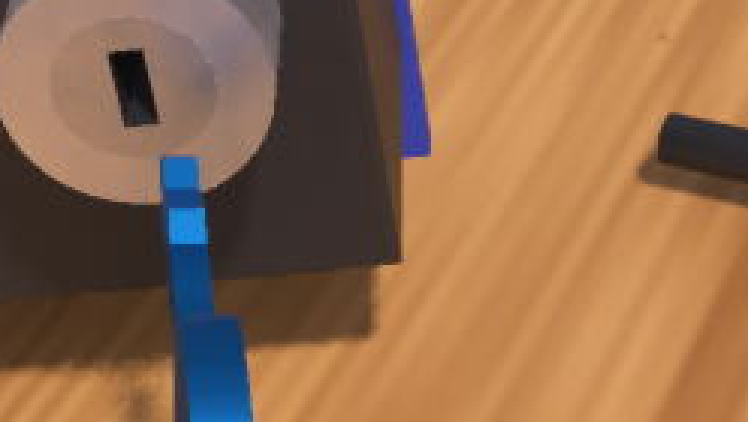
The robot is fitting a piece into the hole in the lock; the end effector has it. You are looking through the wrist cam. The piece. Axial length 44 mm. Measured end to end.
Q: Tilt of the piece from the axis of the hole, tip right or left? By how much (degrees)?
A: left, 8°
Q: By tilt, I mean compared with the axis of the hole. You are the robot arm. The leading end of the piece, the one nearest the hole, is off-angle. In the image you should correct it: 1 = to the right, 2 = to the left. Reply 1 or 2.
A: 1
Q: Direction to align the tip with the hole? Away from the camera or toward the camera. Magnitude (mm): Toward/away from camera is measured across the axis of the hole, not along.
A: toward, 2.3 mm
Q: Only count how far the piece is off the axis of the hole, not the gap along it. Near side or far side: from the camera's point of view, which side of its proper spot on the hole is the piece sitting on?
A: Far side
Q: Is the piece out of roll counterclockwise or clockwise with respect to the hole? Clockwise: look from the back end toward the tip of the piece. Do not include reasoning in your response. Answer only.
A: clockwise
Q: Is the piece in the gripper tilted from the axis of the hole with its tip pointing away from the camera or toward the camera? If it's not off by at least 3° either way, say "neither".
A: neither
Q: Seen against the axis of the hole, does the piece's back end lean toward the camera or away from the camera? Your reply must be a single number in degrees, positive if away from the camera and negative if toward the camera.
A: -2
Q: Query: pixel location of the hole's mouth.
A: [133, 88]
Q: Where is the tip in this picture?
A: [177, 166]
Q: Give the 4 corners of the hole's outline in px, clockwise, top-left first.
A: [106, 52], [142, 48], [160, 123], [124, 127]
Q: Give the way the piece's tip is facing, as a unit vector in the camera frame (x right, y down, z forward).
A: [-0.07, -0.50, 0.86]
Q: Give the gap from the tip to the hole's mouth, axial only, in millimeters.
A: 5.6 mm
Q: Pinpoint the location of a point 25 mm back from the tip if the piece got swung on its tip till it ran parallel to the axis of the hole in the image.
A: [142, 399]
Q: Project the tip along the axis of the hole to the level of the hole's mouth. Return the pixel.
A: [183, 122]
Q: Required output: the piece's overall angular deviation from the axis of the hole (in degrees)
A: 9°
